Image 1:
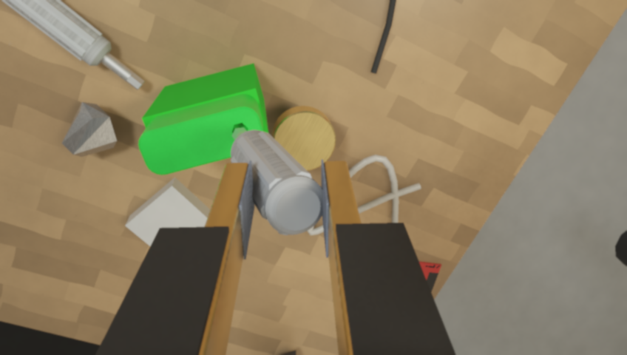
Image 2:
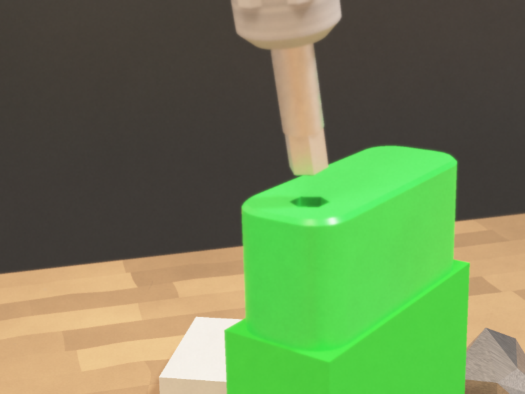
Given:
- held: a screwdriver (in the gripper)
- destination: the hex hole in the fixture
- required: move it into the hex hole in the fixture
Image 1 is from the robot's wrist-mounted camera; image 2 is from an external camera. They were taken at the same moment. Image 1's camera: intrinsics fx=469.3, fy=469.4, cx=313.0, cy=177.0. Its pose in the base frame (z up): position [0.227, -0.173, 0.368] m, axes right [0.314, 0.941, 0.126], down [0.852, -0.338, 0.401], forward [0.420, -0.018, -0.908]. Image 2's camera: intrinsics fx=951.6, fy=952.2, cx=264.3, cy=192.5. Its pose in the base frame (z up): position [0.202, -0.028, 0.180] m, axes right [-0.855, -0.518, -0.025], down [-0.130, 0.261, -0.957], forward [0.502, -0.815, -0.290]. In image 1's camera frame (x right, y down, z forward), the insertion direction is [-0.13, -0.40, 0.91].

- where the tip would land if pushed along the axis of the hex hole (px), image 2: (309, 201)

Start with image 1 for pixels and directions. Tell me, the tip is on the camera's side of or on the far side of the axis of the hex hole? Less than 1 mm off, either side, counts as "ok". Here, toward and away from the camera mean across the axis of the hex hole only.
ok

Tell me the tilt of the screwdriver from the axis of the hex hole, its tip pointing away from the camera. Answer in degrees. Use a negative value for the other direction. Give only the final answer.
4.8

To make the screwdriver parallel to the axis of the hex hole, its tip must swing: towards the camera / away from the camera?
towards
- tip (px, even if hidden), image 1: (239, 134)
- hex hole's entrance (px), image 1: (240, 130)
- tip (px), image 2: (309, 168)

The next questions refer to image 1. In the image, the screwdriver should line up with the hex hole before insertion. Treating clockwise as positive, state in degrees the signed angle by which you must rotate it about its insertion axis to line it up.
-12.6°

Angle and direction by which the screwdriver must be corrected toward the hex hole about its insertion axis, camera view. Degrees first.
12.6° counterclockwise
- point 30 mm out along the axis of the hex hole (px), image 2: (307, 69)

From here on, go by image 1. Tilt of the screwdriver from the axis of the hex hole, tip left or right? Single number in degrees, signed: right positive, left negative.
-11.7
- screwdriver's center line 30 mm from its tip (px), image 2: (291, 40)
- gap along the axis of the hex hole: 7.7 mm
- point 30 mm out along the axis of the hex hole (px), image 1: (239, 149)
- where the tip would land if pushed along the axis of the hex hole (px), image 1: (240, 130)
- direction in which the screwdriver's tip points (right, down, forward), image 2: [0.15, 0.88, 0.46]
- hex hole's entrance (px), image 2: (309, 201)
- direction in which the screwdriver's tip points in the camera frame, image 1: [-0.33, -0.33, 0.88]
